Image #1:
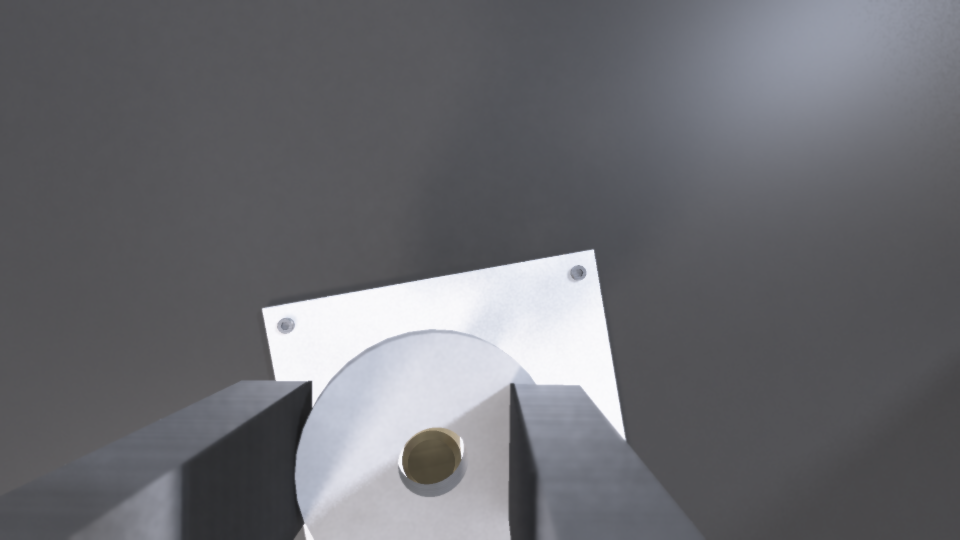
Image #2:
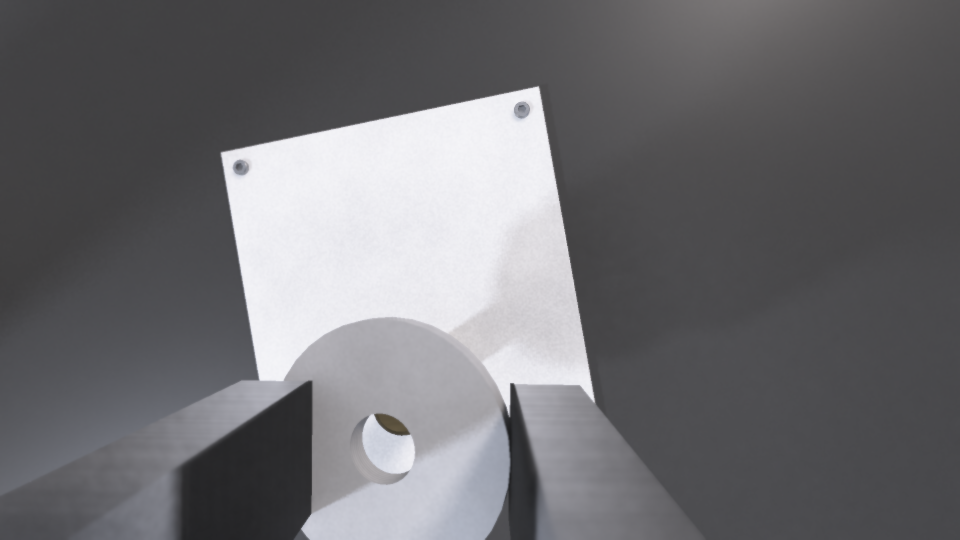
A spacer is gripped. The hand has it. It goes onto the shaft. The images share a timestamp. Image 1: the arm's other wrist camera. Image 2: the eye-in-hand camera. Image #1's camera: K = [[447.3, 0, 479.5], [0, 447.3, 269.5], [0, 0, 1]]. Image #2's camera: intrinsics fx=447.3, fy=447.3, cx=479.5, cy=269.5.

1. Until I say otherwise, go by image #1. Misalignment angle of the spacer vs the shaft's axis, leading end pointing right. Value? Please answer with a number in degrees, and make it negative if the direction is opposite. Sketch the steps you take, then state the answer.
Leading end at [430, 451]
10 mm back along its center line: [438, 478]
If it were straight, that would be at [428, 478]
The difference has a component of 10.3 px right
At about 6.43 px/mm, that's 10.3 / 6.43 = 1.6 mm
Its back end leans asin(1.6 / 10) = 9° that way, so its leading end points left
=> -9

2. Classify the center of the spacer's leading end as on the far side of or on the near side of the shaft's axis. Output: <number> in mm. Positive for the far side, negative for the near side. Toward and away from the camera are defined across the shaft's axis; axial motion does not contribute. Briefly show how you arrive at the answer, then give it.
Image #1: leading end at [430, 451], shaft at [431, 462]
Image #2: leading end at [392, 439], shaft at [399, 408]
Let g be the gap along the axis, d the offset away from image #1's camera, and s the offset to the right in image #1
s ≈ -0.3 mm
In image #1 it looks -1.9 mm out along the axis: 0.41 g + 0.91 d = -1.9
In image #2 it looks 4.8 mm out along the axis: 0.38 g - 0.76 d + 0.53 s = 4.8
Solving: g = 4.7 mm, d = -4.2 mm
=> -4.2

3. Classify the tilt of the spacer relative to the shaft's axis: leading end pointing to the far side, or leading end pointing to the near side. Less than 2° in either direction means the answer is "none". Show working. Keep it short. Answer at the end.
Leading end at [430, 451]
10 mm back along its center line: [438, 478]
If it were straight, that would be at [428, 478]
The difference has a component of 0.2 px to the far side
At about 6.38 px/mm, that's 0.2 / 6.38 = 0.0 mm
Its back end leans asin(0.0 / 10) = 0° that way
=> none
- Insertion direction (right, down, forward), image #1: [-0.07, -0.02, 1.00]
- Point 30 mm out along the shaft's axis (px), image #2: [335, 484]
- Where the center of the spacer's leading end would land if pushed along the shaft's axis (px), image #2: [399, 430]
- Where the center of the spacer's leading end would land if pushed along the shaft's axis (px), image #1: [431, 440]
